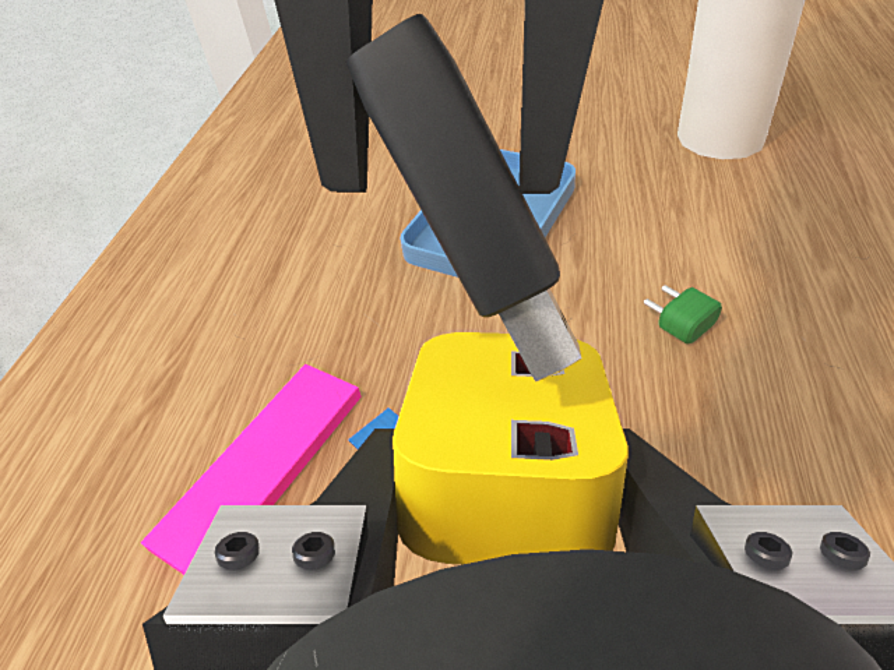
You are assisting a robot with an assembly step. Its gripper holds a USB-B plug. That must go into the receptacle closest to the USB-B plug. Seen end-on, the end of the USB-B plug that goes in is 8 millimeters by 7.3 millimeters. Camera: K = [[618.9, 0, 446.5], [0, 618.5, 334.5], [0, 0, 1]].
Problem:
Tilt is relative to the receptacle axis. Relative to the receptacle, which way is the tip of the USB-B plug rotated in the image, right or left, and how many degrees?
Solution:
Right, 30 degrees

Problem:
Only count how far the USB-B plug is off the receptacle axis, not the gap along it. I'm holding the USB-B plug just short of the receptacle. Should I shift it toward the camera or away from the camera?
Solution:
I should shift it toward the camera.

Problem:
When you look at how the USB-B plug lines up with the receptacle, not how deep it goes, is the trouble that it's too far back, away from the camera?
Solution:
Yes

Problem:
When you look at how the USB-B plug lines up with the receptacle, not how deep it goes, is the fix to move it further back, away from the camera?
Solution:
No

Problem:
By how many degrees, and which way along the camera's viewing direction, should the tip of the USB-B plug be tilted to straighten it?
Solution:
3° away from the camera

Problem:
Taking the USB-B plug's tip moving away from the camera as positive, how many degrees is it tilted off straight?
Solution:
-3°

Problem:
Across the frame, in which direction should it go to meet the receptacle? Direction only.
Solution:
left

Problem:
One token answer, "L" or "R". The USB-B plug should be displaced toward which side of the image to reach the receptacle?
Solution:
L
